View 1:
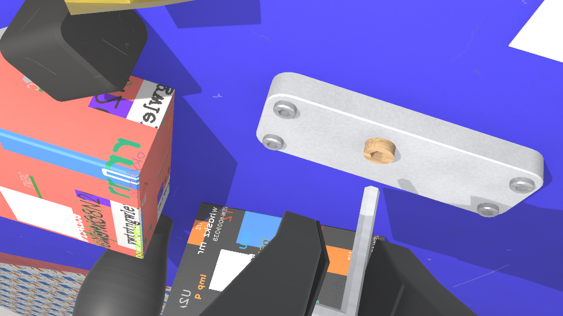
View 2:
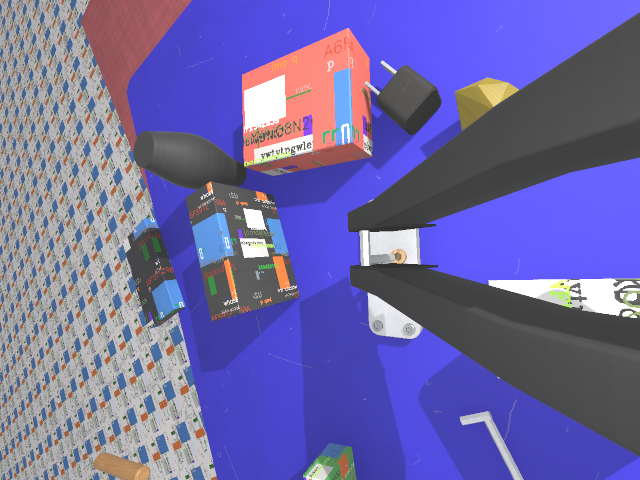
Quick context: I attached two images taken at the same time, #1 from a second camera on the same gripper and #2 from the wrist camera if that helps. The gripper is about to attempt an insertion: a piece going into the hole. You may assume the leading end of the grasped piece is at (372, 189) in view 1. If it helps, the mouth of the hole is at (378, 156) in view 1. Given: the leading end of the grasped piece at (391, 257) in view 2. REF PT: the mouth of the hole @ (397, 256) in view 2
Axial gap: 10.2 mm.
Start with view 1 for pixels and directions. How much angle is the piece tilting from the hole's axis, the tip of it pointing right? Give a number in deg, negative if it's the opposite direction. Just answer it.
0

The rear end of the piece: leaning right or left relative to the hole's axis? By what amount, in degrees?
0°

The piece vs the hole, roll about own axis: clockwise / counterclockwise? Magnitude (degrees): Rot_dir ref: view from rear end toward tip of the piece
Can't tell exactly from this view: somewhere between 24° clockwise and 5° counterclockwise. A closer look or another angle would help.

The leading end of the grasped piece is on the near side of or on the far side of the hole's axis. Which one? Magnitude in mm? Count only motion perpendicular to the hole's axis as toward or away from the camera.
0.0 mm
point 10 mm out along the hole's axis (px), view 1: (372, 188)
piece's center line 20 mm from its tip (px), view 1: (358, 260)
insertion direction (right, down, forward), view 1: [0.24, -0.84, 0.49]
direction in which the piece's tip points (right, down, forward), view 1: [0.24, -0.84, 0.48]
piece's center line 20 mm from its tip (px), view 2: (378, 259)
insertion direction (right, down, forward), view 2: [0.51, 0.01, 0.86]
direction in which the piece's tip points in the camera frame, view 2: [0.51, 0.01, 0.86]
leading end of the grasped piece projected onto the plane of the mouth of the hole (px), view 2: (397, 256)
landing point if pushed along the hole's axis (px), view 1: (378, 156)
